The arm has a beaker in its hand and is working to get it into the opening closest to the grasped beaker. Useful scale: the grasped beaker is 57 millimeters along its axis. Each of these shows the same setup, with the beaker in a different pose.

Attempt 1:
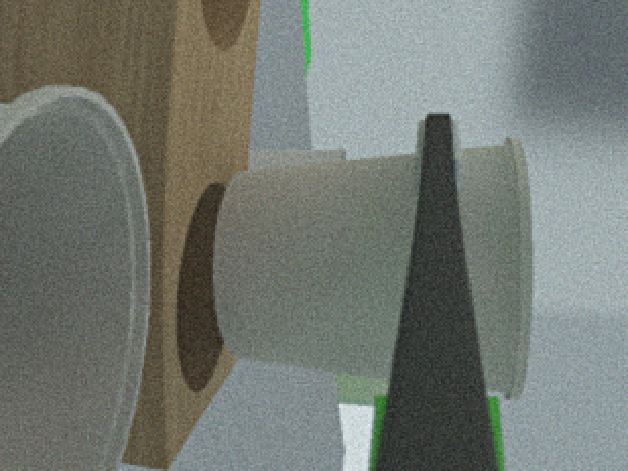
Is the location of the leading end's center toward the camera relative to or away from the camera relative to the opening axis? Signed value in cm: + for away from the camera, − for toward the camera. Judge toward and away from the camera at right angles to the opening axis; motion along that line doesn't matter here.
0.65
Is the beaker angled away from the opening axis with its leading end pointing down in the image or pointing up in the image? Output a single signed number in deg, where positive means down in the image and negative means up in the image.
4.4
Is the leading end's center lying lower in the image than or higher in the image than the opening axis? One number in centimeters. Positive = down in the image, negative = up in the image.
-0.52
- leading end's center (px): [241, 265]
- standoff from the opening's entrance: 0.49 cm

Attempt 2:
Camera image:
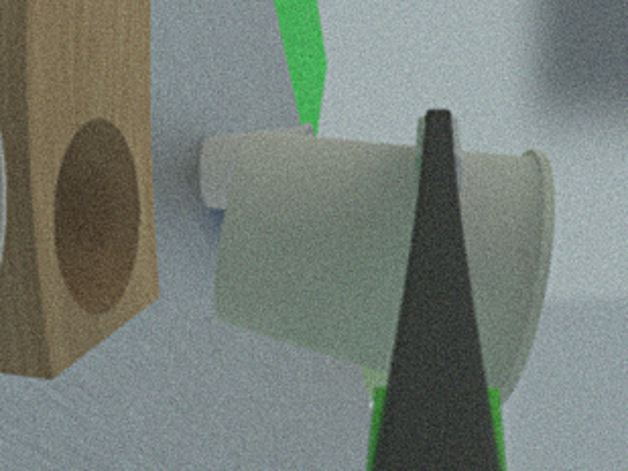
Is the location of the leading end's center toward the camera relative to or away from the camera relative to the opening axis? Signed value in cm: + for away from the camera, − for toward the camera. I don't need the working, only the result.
-0.17
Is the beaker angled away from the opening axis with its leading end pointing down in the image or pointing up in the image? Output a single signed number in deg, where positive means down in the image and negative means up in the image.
-10.6
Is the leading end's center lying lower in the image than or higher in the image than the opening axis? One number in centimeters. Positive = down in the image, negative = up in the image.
0.15
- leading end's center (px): [240, 226]
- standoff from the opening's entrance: 3.22 cm

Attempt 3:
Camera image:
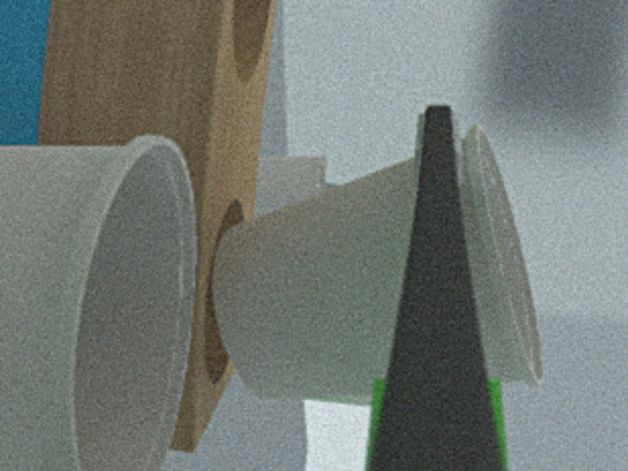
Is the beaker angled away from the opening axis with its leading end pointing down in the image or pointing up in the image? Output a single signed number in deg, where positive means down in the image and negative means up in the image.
17.5
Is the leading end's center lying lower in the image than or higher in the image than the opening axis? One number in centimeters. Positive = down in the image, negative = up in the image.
0.35
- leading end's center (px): [259, 312]
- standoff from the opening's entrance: 0.86 cm

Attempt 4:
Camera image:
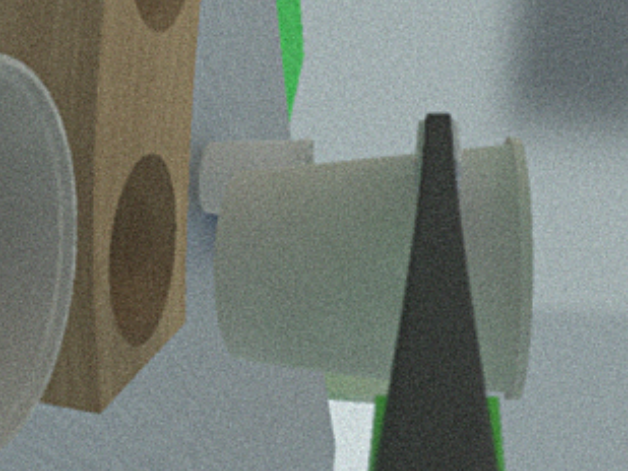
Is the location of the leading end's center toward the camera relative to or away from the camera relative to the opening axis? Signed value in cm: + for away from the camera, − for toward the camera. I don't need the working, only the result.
-0.30
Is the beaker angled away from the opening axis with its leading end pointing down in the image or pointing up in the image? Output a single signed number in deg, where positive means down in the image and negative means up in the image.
4.0
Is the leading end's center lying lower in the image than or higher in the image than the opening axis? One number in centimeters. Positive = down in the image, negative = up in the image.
0.10
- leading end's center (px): [241, 265]
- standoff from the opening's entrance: 2.25 cm

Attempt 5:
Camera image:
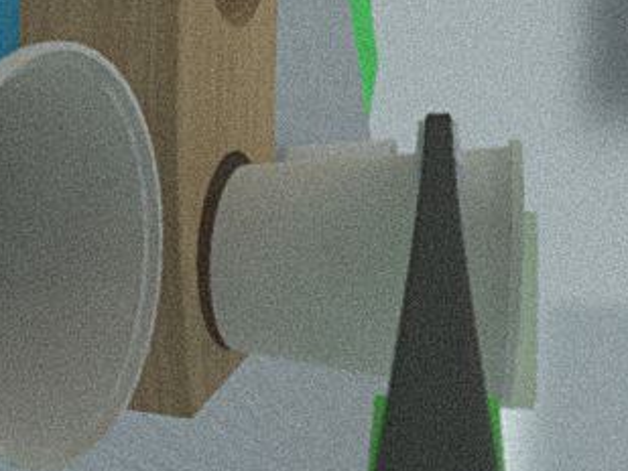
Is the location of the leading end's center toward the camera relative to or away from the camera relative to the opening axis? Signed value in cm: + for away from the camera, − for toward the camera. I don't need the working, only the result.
0.00
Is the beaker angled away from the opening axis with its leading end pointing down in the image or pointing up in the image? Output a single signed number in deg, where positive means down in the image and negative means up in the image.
0.0
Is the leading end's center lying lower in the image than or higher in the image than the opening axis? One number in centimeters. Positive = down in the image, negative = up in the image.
0.14
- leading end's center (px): [243, 257]
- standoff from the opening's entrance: 0.22 cm

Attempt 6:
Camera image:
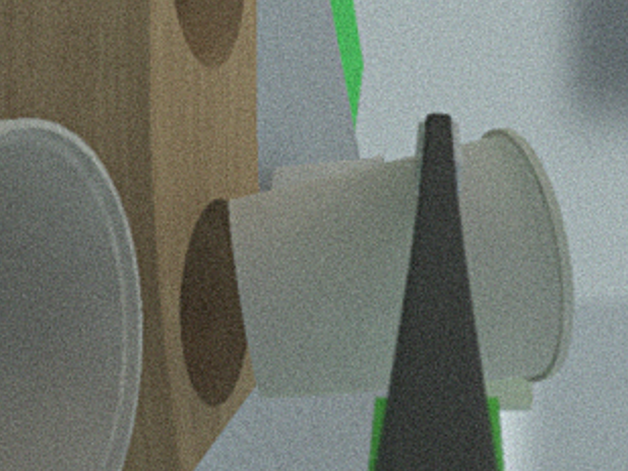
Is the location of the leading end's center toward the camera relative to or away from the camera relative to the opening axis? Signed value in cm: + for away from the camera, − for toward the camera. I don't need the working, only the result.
-0.44
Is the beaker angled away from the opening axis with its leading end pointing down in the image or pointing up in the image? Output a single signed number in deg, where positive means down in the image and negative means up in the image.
11.1
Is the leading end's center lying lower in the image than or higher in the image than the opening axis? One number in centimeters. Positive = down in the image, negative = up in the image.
-0.08
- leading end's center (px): [244, 300]
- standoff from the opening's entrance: 0.66 cm

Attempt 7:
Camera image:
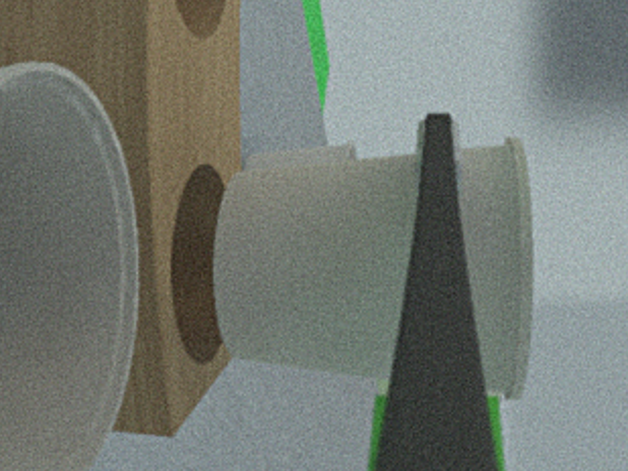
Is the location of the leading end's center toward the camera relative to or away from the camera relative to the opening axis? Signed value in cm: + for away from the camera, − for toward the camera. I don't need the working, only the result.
0.00
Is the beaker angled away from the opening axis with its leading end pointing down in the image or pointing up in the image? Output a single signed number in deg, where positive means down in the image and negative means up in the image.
0.0
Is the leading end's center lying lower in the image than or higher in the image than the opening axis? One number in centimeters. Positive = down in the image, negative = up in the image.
0.00
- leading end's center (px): [241, 265]
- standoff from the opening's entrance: 0.78 cm

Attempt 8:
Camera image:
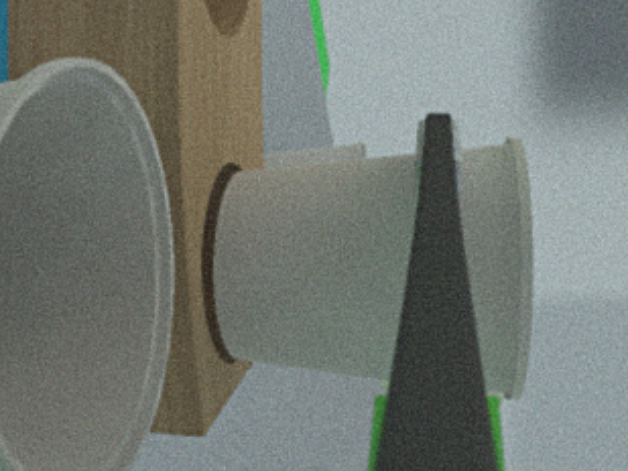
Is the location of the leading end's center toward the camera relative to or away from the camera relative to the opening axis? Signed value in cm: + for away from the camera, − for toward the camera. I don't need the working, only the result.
-0.06
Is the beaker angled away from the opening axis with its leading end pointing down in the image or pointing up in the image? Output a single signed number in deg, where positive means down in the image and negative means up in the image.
-0.4
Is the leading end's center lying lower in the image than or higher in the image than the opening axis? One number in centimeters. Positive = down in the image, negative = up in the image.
0.04
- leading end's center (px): [241, 265]
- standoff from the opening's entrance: 0.21 cm
